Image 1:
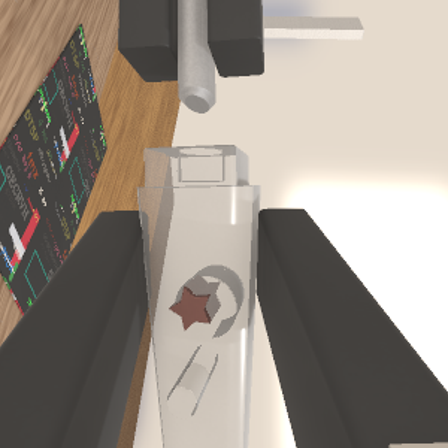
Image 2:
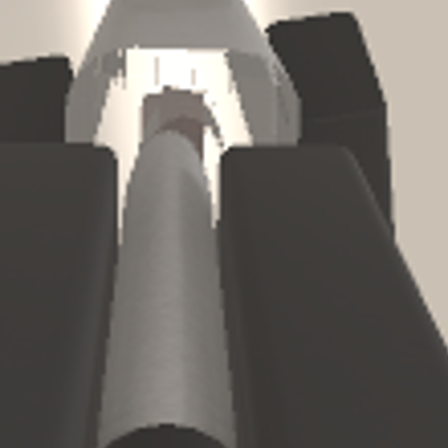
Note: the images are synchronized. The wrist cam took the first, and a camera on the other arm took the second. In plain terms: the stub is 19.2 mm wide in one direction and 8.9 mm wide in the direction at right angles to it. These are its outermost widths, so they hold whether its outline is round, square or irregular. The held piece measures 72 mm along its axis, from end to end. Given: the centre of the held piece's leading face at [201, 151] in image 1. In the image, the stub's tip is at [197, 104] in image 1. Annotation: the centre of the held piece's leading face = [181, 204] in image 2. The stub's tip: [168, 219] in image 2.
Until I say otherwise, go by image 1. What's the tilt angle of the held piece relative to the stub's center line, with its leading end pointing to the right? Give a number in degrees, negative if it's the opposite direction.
0
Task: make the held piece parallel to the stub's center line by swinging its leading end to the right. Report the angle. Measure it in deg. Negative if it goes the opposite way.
0
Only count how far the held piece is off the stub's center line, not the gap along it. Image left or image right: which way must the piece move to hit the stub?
Image left
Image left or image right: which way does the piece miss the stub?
Image right
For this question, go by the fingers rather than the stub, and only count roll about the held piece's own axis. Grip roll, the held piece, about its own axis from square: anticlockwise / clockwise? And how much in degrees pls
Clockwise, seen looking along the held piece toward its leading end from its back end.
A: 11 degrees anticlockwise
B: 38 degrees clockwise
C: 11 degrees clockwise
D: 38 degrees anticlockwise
A
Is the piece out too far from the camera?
No
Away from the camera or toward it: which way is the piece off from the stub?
toward
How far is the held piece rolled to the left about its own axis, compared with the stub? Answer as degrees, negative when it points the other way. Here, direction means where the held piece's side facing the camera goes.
2
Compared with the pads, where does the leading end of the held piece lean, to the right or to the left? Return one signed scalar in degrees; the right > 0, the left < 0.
0
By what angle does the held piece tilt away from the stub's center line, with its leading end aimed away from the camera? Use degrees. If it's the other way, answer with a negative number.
-6
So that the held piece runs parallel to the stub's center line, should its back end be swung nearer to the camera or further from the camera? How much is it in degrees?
6 degrees nearer
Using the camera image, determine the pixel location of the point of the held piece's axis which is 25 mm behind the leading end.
[204, 256]
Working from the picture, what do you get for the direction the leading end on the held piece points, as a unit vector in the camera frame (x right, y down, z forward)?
[-0.02, -1.00, 0.02]
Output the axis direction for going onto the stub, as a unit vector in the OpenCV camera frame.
[-0.02, -0.99, 0.13]
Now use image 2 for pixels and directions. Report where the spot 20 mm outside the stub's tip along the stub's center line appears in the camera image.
[168, 159]
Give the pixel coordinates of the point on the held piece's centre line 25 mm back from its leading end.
[177, 120]
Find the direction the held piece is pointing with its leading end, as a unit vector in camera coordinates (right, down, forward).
[0.00, 0.32, -0.95]
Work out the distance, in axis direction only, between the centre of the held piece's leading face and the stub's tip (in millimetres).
12.6
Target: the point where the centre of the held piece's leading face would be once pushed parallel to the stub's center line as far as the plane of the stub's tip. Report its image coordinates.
[182, 246]
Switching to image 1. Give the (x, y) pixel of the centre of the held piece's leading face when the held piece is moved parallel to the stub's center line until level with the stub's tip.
[201, 101]
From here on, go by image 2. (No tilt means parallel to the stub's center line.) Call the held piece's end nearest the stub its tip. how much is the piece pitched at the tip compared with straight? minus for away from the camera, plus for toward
-6°
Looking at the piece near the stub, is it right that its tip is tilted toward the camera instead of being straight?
No
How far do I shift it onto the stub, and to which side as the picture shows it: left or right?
1.4 mm to the left
